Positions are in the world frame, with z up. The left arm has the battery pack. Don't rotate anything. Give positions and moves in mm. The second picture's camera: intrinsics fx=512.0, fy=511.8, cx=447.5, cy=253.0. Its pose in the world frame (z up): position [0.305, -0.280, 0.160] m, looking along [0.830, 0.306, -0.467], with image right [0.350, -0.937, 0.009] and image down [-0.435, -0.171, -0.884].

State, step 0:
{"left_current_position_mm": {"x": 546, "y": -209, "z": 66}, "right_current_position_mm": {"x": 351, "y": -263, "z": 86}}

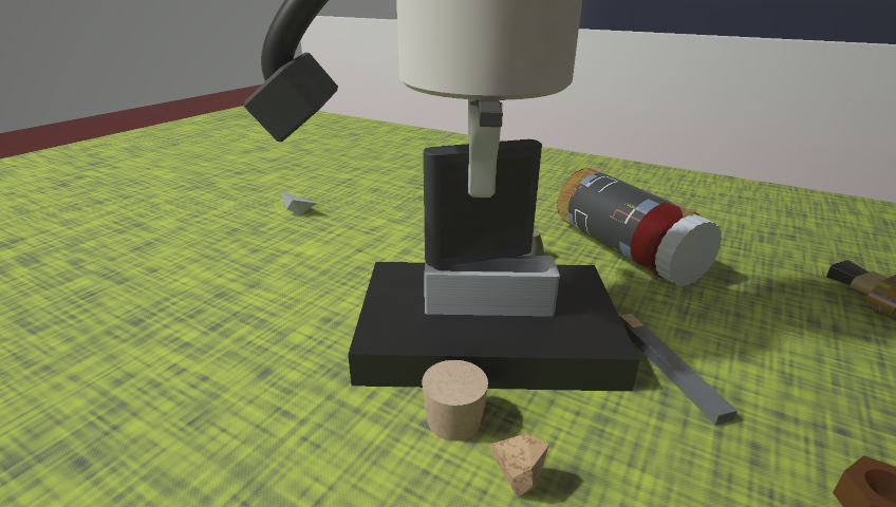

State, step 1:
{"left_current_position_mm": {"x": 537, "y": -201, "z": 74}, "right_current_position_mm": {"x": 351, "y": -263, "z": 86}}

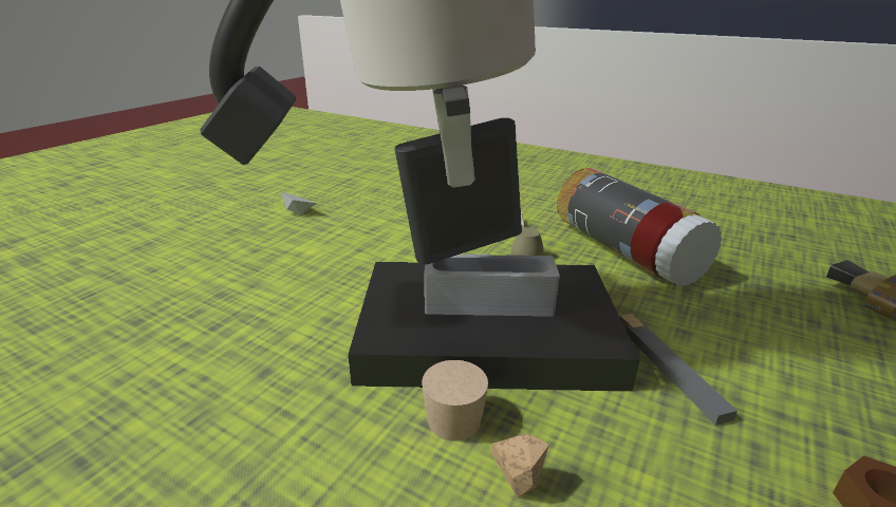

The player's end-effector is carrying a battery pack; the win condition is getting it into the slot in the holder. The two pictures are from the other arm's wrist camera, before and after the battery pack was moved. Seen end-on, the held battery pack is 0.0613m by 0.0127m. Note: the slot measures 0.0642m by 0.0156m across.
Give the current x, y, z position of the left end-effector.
{"x": 537, "y": -201, "z": 74}
